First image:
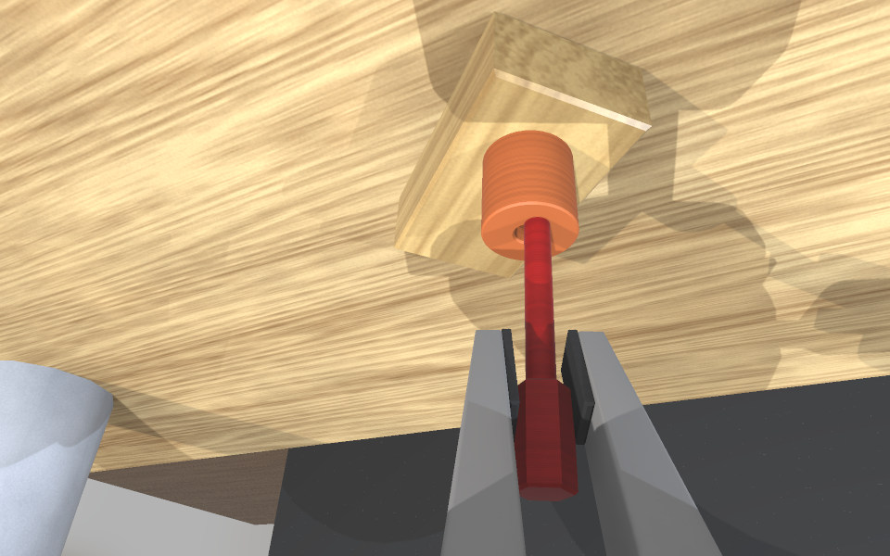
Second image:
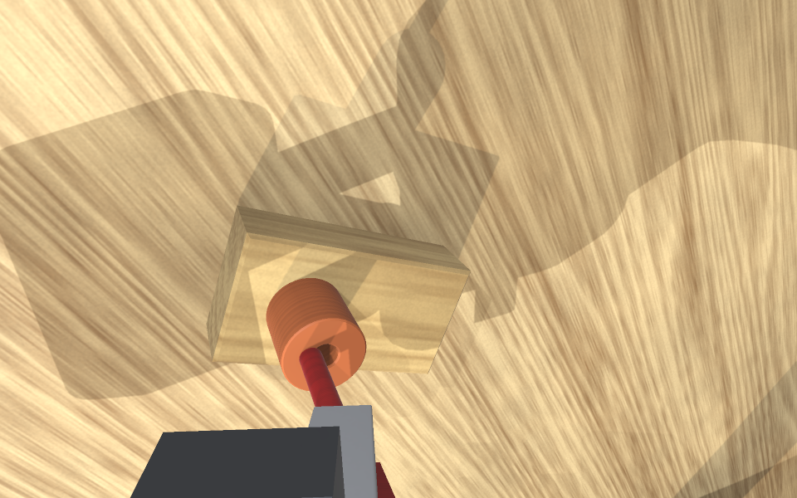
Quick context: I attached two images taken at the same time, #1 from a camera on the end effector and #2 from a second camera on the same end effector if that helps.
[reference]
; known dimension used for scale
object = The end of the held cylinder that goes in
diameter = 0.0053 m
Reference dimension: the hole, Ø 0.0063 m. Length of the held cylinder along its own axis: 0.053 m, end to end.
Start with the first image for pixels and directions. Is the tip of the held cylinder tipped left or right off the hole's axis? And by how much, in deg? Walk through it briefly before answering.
Tip at (536, 225)
50 mm back along its center line: (543, 475)
If it were straight, that would be at (547, 477)
The difference has a component of 3.5 px left
At about 6.45 px/mm, that's 3.5 / 6.45 = 0.5 mm
Its tail end leans asin(0.5 / 50) = 1° that way, so its tip points right
Final answer: 1° right
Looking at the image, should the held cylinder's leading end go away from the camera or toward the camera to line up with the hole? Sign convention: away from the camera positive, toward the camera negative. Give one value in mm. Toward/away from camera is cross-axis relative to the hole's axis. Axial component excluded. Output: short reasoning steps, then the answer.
The first image: tip at (536, 225), hole at (529, 234)
The second image: tip at (310, 357), hole at (325, 356)
Let g be the gap along the axis, d the offset away from the first image's camera, and s the offset to the right in the first image
s ≈ 1.5 mm
In the first image it looks -1.8 mm out along the axis: 0.8 g + 0.6 d = -1.8
In the second image it looks -3.0 mm across the axis (right is positive): 0.99 d + 0.12 s = -3.0
Solving: g = 0.2 mm, d = -3.2 mm
Final answer: 3.2
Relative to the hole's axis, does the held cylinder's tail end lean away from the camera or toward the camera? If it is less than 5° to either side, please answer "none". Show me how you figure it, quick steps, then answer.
If it were straight, the held cylinder would be seen about 52° from end-on
It's seen about 51° from end-on
Its tail end leans 52 - 51 = 1° toward the camera, so its tip points away from the camera
Final answer: none
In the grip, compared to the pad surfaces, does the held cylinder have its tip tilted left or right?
right
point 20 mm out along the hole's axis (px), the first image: (532, 319)
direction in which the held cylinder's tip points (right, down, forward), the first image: [0.06, -0.83, 0.55]
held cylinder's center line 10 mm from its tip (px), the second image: (321, 385)
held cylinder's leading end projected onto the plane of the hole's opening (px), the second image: (310, 356)
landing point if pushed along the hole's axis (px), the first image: (536, 224)
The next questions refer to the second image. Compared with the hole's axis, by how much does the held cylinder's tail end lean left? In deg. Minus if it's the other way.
1
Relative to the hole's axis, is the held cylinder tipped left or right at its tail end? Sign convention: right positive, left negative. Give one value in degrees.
-1
